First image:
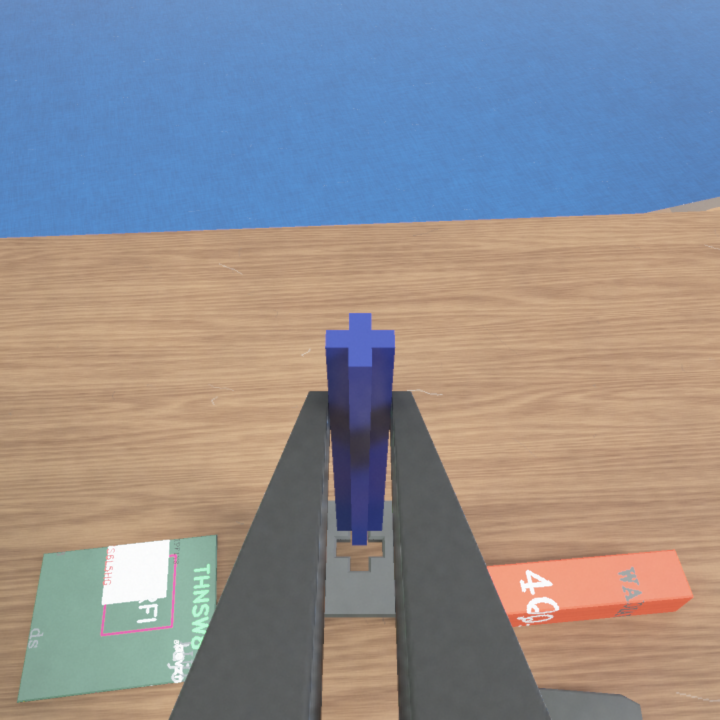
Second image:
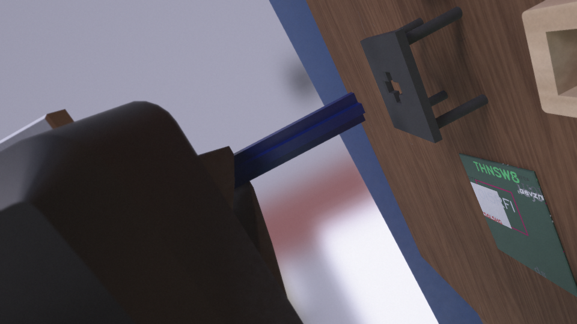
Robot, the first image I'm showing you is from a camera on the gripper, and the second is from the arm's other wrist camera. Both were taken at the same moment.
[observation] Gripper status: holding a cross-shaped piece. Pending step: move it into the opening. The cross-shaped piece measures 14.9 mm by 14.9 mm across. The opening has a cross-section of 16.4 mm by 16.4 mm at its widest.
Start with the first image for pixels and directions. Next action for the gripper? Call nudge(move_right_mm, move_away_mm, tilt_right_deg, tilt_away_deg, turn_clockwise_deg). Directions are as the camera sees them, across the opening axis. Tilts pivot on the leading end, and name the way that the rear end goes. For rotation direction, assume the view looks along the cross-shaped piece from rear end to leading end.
nudge(-0.1, -0.7, 0, 0, 0)
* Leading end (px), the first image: (359, 523)
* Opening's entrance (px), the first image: (359, 546)
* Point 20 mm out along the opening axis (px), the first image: (359, 523)
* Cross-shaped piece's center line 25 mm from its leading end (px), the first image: (359, 489)
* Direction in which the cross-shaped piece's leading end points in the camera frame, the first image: [0.00, 0.61, 0.79]
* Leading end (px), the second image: (358, 106)
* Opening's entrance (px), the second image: (392, 88)
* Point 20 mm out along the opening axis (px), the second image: (355, 108)
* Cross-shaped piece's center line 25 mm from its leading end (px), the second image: (312, 130)
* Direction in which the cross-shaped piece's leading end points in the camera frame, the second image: [0.89, -0.46, -0.03]
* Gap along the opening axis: 1.84 cm
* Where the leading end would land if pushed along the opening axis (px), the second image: (391, 88)
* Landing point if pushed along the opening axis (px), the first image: (359, 545)
